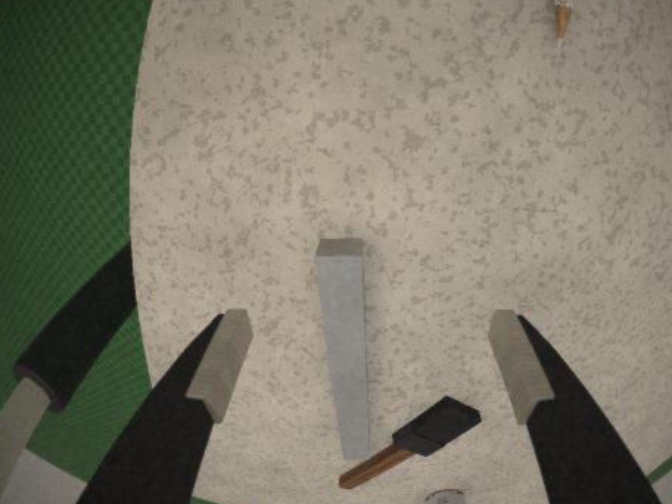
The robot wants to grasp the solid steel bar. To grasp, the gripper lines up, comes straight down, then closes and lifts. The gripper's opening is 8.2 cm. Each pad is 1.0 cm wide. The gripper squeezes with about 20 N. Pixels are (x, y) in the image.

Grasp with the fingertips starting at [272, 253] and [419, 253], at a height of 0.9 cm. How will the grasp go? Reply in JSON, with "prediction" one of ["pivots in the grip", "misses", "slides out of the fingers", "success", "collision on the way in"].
{"prediction": "pivots in the grip"}
